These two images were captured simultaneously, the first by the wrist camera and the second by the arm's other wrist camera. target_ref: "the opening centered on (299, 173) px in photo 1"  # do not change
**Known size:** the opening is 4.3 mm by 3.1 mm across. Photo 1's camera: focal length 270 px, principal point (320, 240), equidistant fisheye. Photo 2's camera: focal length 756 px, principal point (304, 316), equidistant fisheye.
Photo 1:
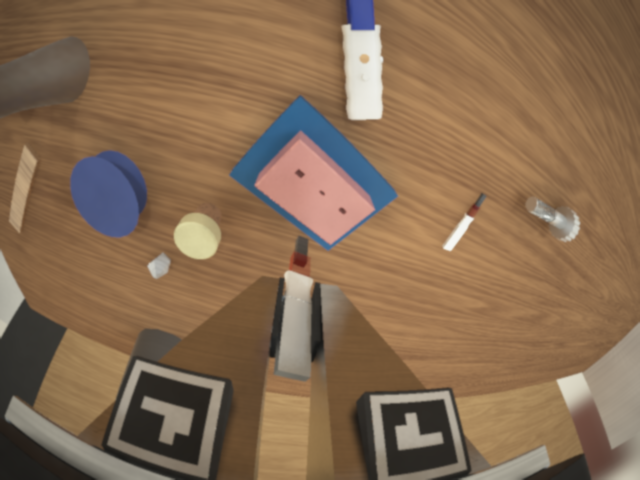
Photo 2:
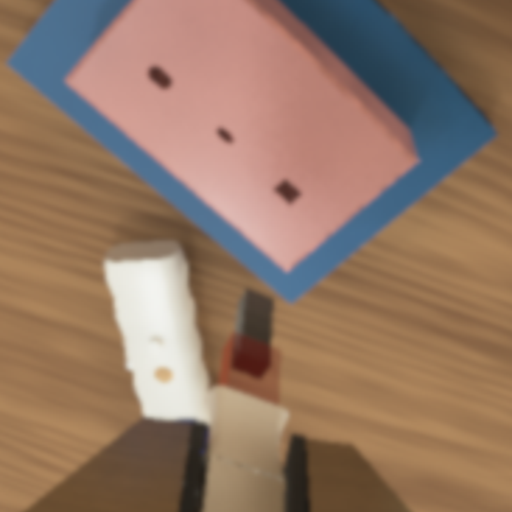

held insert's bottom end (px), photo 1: (302, 239)
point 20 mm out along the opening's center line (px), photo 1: (298, 193)
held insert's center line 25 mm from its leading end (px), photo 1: (297, 292)
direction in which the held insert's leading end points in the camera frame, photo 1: [0.00, -0.59, 0.81]
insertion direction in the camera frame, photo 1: [-0.04, -0.61, 0.79]
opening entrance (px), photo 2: (287, 191)
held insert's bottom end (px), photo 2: (256, 300)
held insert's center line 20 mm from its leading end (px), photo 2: (246, 412)
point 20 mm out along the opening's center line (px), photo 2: (281, 246)
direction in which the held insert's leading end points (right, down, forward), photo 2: [0.00, -0.59, 0.81]
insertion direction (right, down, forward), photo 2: [0.03, -0.56, 0.83]
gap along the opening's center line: 43.8 mm
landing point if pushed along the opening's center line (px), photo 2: (277, 162)
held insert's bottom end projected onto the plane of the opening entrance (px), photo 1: (303, 184)
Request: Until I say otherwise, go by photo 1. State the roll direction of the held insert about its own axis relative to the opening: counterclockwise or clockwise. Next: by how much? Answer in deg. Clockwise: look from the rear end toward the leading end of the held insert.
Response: Unclear from this view: somewhere between 1 degree counterclockwise and 34 degrees counterclockwise. A closer look or another angle would help.
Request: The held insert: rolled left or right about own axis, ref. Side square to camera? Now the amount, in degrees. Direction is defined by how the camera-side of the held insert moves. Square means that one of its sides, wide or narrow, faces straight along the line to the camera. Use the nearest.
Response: Unclear from this view: probably between 7 degrees left and 27 degrees right. I'd look again from closer, or from another side.
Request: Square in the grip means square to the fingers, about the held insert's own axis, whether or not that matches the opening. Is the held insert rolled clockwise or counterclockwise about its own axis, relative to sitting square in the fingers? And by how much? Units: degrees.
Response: Hard to tell from this view: somewhere between 44 degrees clockwise and 11 degrees clockwise. A closer look or another angle would help.
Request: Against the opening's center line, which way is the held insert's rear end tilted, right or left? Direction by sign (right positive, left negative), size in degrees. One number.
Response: -2
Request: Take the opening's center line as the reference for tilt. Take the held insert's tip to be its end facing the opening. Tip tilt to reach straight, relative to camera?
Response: 2° toward the camera.
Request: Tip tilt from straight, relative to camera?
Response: 2° away from the camera.
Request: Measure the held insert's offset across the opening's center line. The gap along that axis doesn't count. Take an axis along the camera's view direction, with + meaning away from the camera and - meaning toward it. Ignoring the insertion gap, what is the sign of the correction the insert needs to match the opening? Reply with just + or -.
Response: -
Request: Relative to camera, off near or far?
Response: Far
